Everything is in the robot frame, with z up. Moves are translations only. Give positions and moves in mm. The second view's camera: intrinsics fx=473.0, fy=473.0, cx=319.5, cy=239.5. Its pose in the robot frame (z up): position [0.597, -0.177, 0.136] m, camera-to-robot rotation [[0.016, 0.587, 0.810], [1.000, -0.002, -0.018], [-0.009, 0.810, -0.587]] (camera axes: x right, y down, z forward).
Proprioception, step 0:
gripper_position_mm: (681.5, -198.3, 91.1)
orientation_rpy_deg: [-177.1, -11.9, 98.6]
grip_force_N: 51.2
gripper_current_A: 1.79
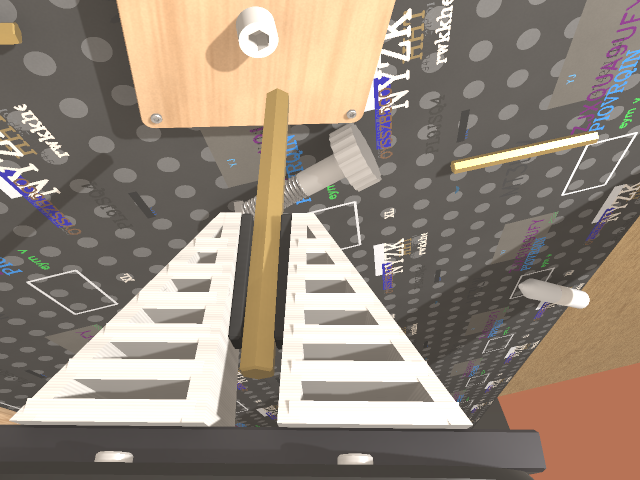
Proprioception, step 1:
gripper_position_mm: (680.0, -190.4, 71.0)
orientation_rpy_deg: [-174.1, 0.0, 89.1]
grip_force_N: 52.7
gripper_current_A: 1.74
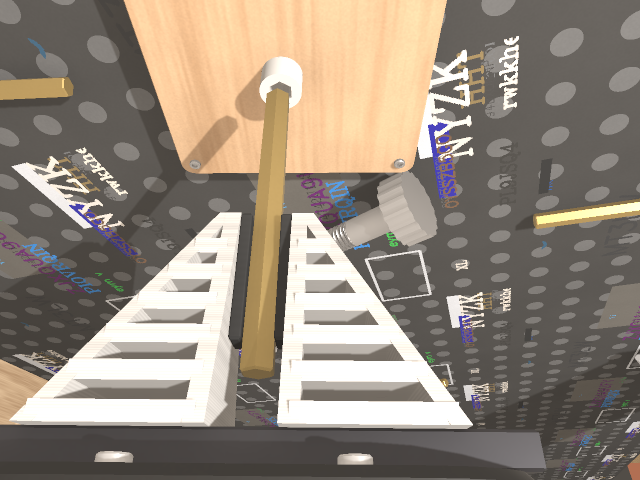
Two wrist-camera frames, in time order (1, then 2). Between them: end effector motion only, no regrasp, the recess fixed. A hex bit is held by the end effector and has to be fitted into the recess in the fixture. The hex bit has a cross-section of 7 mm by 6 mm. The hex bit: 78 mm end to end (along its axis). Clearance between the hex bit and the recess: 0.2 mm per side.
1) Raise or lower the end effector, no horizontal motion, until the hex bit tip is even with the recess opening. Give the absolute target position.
(680.0, -190.4, 63.2)
